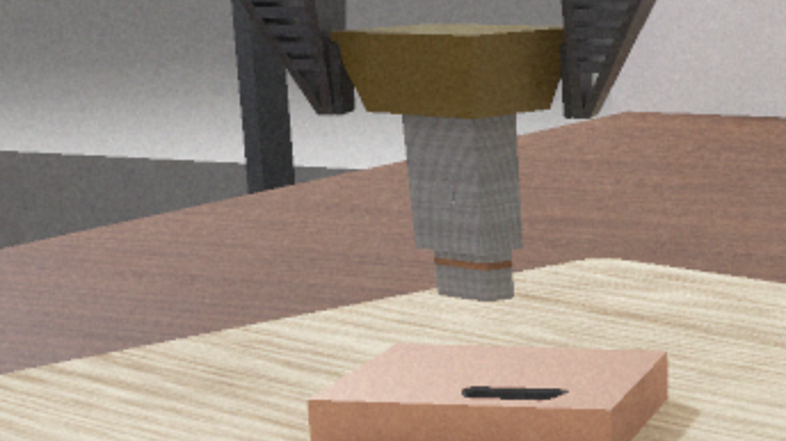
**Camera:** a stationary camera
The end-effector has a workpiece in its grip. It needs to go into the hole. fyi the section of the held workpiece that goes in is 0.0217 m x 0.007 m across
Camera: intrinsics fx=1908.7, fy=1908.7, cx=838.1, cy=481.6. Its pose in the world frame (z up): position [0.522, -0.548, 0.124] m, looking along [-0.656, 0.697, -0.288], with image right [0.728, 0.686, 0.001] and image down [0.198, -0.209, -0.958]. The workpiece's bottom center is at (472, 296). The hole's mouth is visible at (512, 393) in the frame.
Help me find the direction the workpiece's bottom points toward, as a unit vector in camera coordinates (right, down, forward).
[0.02, 0.96, 0.28]
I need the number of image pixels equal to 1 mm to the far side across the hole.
1.0
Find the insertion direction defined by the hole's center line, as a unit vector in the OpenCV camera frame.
[0.00, 0.96, 0.29]
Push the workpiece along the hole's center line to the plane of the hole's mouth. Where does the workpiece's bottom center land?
(478, 399)
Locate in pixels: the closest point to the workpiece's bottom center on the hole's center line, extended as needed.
(507, 291)
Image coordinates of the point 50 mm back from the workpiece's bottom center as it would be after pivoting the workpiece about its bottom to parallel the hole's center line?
(460, 78)
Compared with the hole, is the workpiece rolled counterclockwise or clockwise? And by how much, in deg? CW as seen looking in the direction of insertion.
clockwise, 30.3 degrees
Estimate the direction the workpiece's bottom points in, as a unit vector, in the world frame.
[0.02, 0.01, -1.00]
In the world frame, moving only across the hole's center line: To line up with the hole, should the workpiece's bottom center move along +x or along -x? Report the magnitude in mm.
+x, 1.0 mm
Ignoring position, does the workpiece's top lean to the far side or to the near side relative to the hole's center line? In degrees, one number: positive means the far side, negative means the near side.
0.4
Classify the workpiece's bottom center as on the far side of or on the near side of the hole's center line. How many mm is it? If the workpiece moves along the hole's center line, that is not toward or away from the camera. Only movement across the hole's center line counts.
Unclear from this view: probably between 7.0 mm to the near side and 3.0 mm to the far side. I'd look again from closer, or from another side.
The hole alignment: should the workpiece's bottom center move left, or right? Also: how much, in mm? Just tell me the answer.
right, 7.9 mm
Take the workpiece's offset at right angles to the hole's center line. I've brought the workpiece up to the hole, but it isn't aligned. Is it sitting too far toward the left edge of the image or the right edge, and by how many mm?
The left edge, 7.9 mm
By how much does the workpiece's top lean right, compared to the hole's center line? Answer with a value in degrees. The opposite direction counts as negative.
-1.3
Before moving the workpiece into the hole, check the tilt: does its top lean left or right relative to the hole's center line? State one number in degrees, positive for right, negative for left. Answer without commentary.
-1.3
